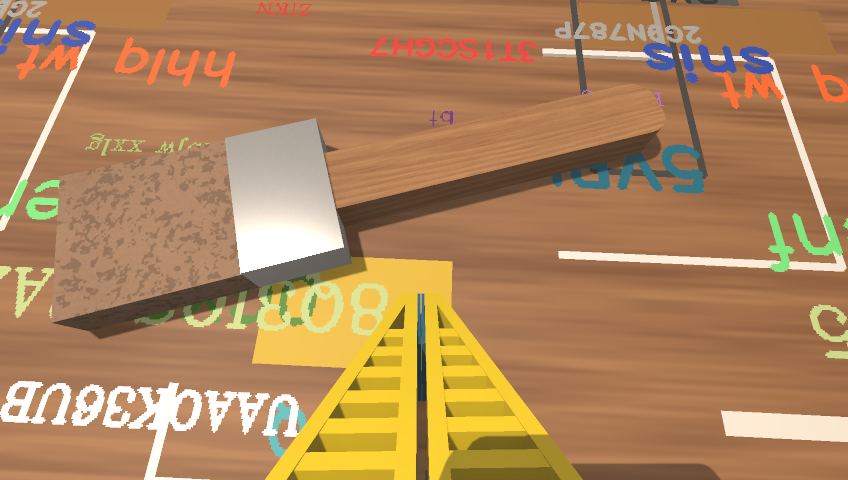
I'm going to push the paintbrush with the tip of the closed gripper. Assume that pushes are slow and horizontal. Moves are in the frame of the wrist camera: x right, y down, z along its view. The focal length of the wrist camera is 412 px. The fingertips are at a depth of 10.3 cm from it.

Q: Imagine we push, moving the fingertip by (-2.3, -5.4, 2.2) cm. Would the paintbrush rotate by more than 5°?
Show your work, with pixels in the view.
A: The push goes from (421, 319) to (344, 126).
In the view, it goes mostly up.
The center of mass is at (331, 191).
The push's line passes right of the center of mass.
Pushing up, right of the center of mass, turns it counterclockwise.
Answer: Yes.

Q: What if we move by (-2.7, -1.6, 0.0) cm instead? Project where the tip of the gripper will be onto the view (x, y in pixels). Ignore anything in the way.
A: (315, 256)

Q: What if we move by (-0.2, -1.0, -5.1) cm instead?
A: (398, 319)
